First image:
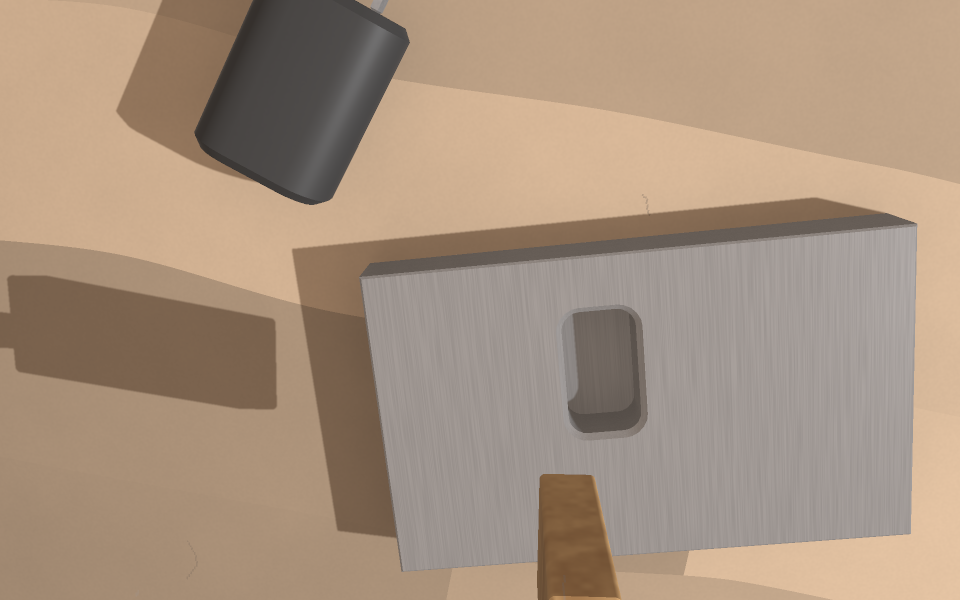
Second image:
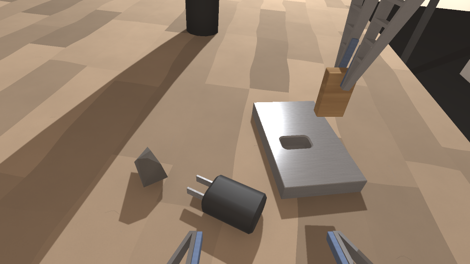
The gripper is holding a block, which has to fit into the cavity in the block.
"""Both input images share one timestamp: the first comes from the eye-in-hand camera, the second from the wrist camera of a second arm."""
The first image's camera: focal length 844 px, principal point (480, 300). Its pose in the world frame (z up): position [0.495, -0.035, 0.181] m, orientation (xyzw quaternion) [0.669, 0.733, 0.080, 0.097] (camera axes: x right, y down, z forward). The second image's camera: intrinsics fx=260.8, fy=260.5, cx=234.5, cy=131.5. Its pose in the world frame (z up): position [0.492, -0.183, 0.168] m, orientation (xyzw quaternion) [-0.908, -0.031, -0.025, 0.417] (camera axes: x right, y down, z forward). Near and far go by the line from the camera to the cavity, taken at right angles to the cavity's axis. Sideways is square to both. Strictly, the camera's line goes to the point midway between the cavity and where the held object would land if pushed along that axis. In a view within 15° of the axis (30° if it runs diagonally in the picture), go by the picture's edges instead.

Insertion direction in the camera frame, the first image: [0.04, -0.25, 0.97]
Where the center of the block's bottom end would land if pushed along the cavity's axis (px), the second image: (314, 149)
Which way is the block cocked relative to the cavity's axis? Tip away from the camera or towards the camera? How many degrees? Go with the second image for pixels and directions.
1 deg away
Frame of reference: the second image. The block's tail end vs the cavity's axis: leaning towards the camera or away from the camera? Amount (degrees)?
1 deg towards
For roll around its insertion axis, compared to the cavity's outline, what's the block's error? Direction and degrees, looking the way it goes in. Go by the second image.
Clockwise 6°
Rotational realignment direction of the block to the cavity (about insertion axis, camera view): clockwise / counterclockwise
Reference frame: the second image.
counterclockwise
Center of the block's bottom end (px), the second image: (328, 113)
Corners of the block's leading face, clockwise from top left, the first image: (539, 472), (595, 474), (590, 587), (536, 586)
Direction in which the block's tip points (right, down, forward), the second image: [-0.04, 0.75, 0.66]
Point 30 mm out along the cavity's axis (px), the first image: (620, 431)
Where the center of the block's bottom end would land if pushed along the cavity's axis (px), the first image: (553, 435)
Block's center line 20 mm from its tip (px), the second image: (335, 91)
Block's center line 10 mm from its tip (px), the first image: (569, 562)
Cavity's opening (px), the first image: (602, 374)
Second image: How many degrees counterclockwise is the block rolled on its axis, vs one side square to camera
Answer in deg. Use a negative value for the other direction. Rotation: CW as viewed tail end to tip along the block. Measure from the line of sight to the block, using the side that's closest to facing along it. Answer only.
+28
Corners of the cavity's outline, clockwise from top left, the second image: (279, 137), (307, 135), (313, 147), (284, 148)
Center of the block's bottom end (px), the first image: (565, 531)
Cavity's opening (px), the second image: (296, 142)
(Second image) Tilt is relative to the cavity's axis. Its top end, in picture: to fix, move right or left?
right
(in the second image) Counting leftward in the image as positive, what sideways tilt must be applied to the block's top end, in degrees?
-2°
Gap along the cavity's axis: 39.4 mm
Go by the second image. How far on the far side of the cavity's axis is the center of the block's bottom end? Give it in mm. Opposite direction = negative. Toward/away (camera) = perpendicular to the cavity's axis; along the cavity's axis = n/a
-2.5
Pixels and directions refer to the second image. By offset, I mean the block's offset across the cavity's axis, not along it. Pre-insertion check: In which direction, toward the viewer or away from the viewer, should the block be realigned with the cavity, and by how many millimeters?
Away from the viewer, 2.5 mm
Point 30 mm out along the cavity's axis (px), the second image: (304, 115)
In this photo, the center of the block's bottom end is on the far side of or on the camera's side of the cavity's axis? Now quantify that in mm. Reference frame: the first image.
11.4 mm to the far side
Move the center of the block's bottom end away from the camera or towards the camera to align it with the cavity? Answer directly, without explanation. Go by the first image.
Towards
